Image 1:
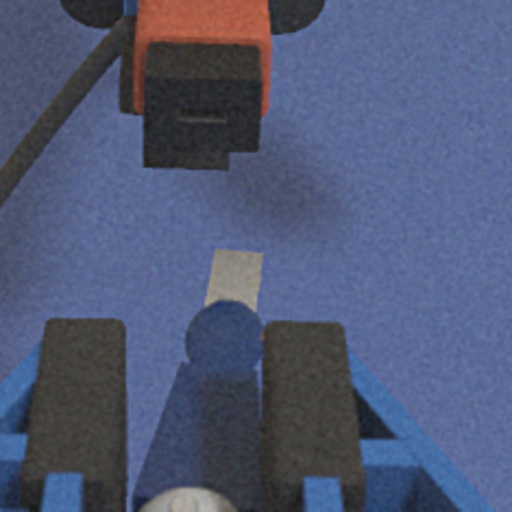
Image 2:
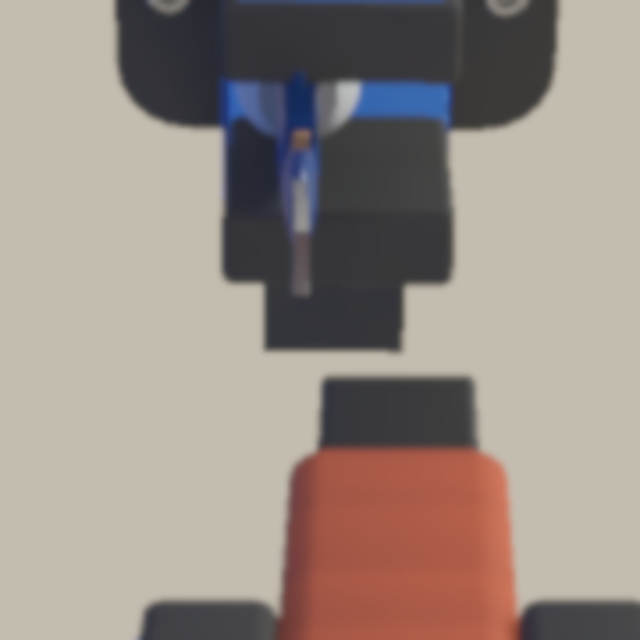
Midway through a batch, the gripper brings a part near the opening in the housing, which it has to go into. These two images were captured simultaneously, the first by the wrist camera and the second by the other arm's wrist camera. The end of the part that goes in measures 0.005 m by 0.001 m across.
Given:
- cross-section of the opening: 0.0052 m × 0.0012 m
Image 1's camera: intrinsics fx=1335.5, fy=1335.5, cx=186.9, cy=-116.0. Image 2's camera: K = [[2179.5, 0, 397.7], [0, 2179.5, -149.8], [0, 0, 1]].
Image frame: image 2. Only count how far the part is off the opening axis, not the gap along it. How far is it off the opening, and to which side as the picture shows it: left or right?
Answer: 6.7 mm to the left

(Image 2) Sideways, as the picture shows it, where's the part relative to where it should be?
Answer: Too far left

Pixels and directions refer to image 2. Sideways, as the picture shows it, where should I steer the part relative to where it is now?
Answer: Further right

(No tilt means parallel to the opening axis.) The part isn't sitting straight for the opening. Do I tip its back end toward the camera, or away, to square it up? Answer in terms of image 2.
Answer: Toward

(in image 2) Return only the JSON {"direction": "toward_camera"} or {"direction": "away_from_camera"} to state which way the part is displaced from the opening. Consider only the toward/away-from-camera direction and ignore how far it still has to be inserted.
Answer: {"direction": "toward_camera"}

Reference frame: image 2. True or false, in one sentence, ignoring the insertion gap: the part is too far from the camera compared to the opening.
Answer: False, it is not too far from the camera.

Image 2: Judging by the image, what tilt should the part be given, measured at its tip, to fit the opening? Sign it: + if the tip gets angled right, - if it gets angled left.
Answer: -3°

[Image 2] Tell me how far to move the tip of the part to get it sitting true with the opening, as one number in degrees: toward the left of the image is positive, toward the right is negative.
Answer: 3°

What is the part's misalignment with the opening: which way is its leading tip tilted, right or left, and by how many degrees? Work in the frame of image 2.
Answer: Right, 3 degrees
